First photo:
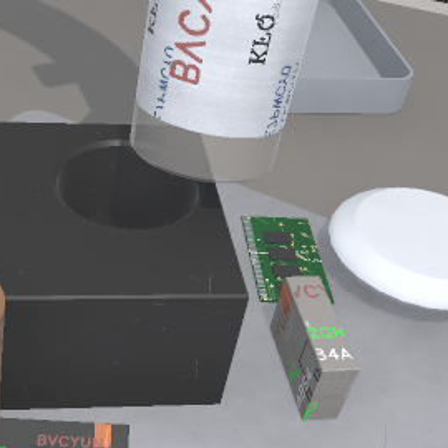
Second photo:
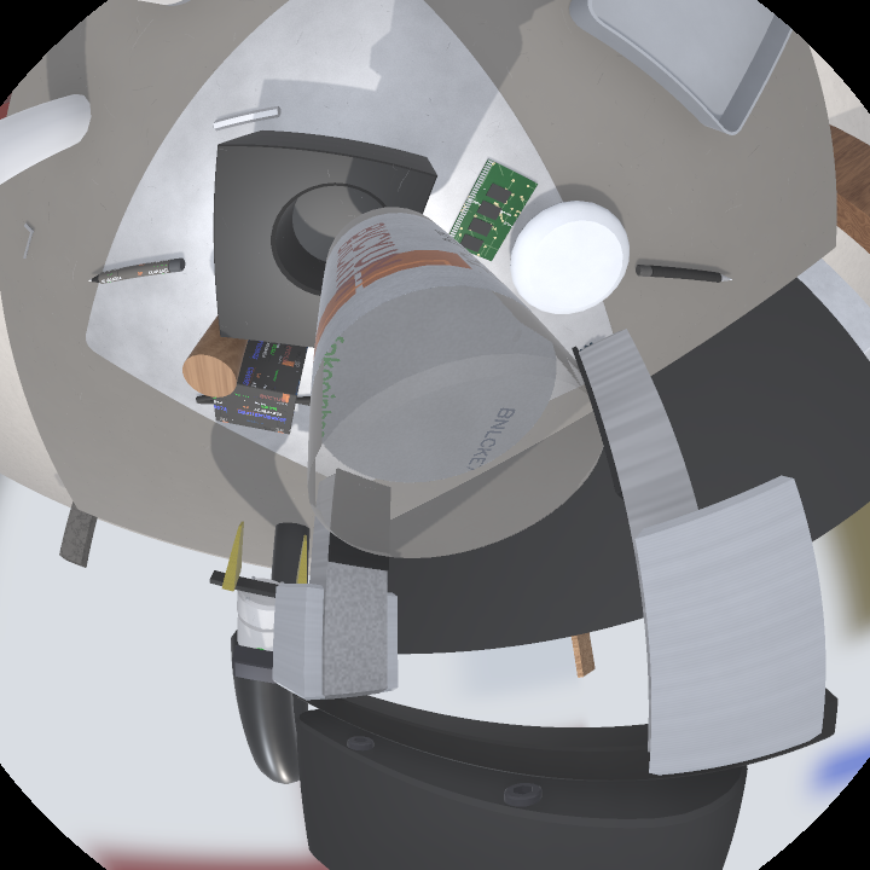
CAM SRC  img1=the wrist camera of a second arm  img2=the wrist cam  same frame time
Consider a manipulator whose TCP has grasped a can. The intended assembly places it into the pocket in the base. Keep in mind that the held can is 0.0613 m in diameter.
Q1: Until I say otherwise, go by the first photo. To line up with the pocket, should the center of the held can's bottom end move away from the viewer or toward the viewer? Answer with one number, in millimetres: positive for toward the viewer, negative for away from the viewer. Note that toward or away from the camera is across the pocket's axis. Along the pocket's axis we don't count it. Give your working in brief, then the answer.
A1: The first photo: leading end at (200, 154), pocket at (128, 181)
The second photo: leading end at (389, 267), pocket at (333, 244)
Let g be the gap along the axis, d the offset away from the first photo's camera, and s the offset to the right in the first photo
s ≈ 29.2 mm
In the first photo it looks 13.9 mm out along the axis: 0.83 g + 0.55 d - 0.03 s = 13.9
In the second photo it looks 2.1 mm out along the axis: 0.41 g - 0.91 d + 0.05 s = 2.1
Solving: g = 14.1 mm, d = 5.6 mm
So: +5.6
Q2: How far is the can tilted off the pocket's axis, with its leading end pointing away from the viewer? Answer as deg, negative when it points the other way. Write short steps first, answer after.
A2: Leading end at (200, 154)
50 mm back along its center line: (227, 27)
If it were straight, that would be at (221, 34)
The difference has a component of 10.6 px away from the viewer
At about 1.15 px/mm, that's 10.6 / 1.15 = 9.2 mm
Its rear end leans asin(9.2 / 50) = 11° that way, so its leading end points toward the viewer
So: -11
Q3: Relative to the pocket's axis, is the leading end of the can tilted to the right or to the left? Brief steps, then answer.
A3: Leading end at (200, 154)
50 mm back along its center line: (227, 27)
If it were straight, that would be at (221, 34)
The difference has a component of 5.9 px to the right
At about 2.65 px/mm, that's 5.9 / 2.65 = 2.2 mm
Its rear end leans asin(2.2 / 50) = 3° that way, so its leading end points to the left
So: Left
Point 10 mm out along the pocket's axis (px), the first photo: (130, 161)
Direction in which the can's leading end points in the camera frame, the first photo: [-0.14, 0.76, 0.63]
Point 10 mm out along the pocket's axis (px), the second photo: (330, 252)
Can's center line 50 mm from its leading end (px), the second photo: (406, 310)
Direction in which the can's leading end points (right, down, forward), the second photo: [-0.22, -0.72, 0.66]
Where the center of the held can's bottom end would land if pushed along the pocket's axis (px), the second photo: (390, 255)
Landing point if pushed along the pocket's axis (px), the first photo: (195, 182)
